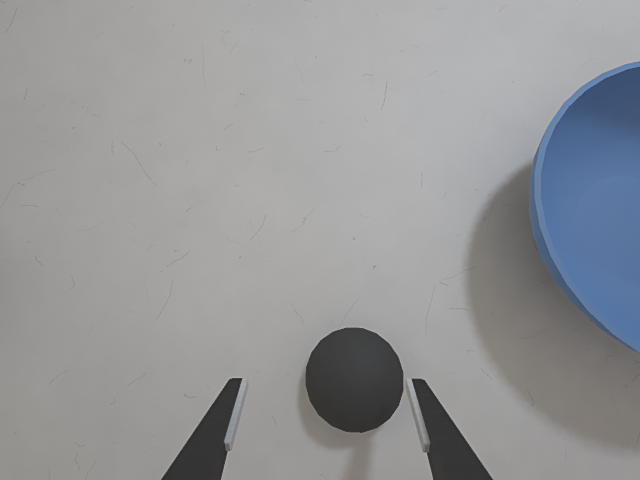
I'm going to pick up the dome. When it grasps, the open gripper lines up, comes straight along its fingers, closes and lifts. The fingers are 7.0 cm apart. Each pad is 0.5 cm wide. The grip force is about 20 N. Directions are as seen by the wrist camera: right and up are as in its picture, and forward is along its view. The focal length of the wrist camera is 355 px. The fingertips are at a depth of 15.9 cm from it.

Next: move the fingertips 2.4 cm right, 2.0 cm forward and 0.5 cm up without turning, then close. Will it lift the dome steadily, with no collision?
No.

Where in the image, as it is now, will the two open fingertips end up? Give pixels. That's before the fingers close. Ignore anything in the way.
(303, 355) and (442, 356)

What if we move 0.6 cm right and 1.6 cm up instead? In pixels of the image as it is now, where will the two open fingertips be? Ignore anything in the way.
(261, 344) and (418, 345)
